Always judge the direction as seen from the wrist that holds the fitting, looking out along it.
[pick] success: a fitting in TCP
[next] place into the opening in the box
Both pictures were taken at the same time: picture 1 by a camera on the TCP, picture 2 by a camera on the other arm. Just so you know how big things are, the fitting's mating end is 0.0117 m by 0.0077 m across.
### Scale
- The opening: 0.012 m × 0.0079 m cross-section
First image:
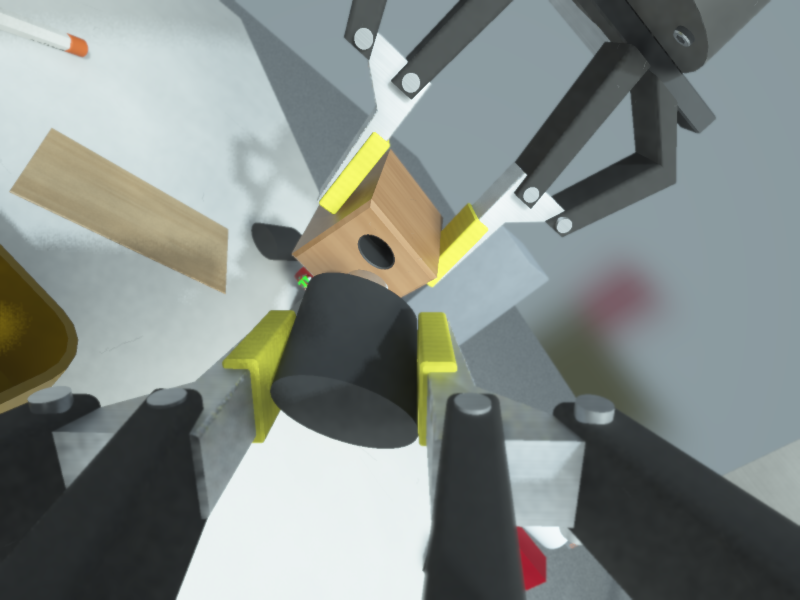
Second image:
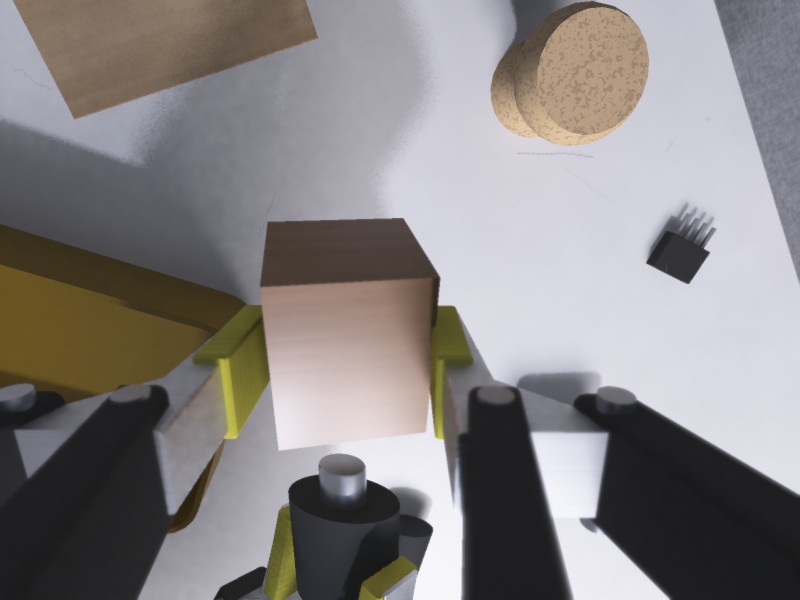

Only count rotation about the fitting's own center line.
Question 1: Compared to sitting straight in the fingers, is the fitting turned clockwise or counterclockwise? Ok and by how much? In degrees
28° clockwise

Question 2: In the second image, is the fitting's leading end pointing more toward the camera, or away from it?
Toward
